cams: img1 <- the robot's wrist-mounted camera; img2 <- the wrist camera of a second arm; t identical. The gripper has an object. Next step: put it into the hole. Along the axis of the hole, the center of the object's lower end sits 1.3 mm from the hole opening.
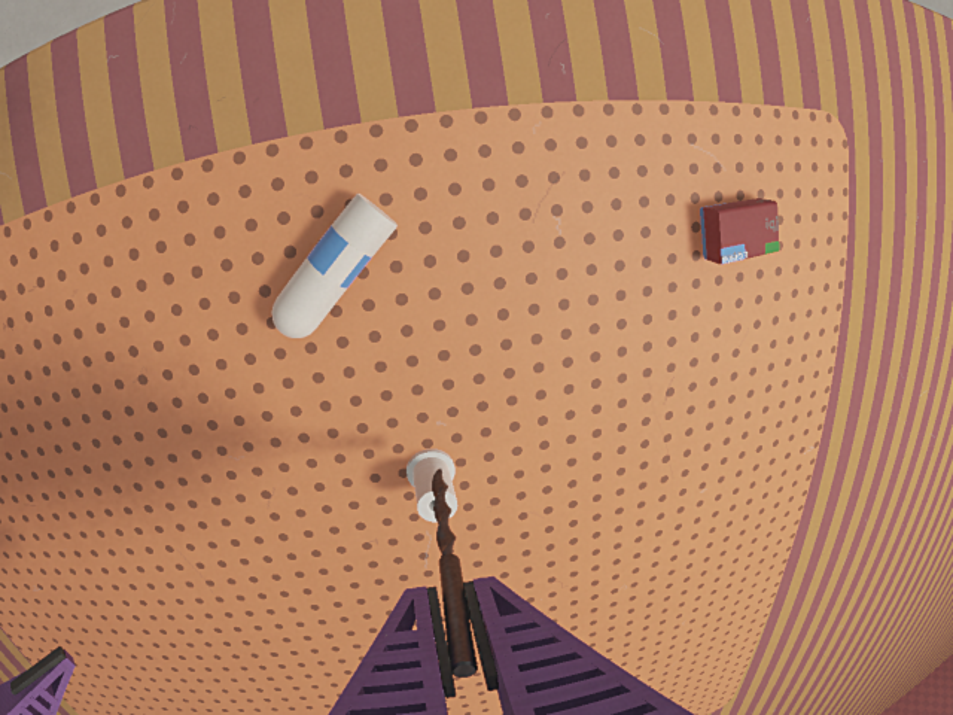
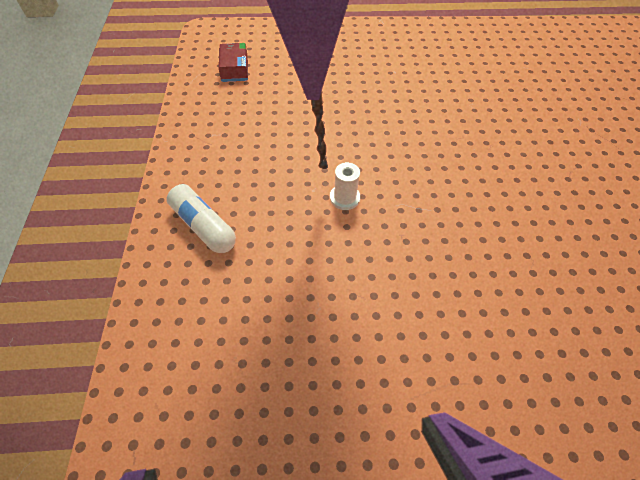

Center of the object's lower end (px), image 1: x=438, y=475
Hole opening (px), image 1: x=437, y=506
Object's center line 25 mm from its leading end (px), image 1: x=444, y=522
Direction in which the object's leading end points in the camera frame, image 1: [-0.13, -0.26, 0.96]
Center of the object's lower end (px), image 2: x=323, y=167
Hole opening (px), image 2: x=347, y=171
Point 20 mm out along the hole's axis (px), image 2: x=350, y=142
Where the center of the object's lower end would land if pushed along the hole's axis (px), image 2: x=323, y=168
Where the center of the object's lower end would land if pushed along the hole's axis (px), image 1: x=438, y=472
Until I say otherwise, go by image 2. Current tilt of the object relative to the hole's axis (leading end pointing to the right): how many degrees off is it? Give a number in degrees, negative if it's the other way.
5
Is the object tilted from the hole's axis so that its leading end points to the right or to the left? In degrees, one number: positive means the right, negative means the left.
5
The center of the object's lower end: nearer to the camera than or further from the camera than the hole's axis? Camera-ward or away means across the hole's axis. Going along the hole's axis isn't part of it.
Further
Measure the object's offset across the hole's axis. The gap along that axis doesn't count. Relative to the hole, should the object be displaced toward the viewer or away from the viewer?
Toward the viewer
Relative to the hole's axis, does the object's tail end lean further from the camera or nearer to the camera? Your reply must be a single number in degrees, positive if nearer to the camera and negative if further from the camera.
3
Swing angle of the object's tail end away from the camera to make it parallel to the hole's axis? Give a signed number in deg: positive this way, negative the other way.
3
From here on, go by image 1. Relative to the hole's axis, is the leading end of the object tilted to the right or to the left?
Right
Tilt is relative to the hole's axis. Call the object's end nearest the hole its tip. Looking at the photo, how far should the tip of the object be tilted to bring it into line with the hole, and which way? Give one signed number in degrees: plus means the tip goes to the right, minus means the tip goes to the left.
-3°
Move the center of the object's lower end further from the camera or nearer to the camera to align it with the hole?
Further
